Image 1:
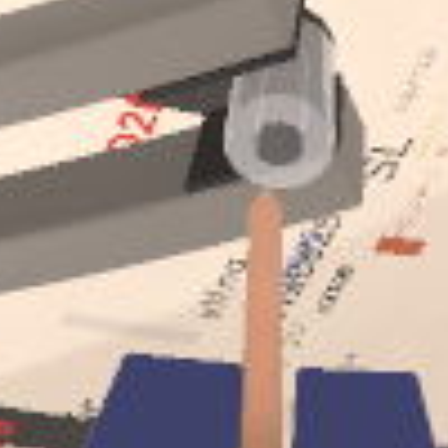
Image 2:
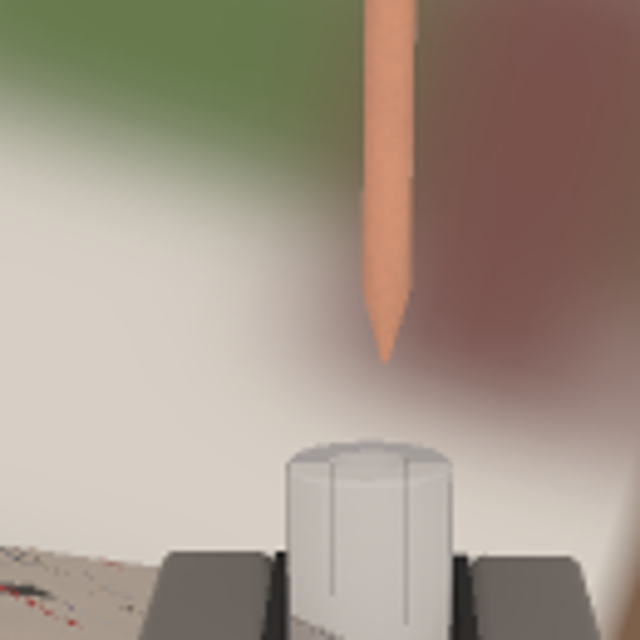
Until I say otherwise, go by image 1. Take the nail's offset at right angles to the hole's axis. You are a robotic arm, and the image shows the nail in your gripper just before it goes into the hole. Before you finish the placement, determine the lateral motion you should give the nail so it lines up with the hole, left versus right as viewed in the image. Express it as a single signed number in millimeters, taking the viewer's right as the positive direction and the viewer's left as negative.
+1.0 mm

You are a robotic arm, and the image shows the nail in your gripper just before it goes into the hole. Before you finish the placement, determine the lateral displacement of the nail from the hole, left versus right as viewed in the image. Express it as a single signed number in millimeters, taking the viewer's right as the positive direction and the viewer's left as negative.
-1.0 mm

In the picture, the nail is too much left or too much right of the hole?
Too much left

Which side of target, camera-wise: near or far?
Far.

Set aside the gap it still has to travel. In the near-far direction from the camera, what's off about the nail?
It's too far from the camera.

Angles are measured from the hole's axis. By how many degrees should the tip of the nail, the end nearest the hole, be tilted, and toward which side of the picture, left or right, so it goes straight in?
2° to the right

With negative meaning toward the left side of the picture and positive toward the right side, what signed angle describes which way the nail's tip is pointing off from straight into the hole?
-2°
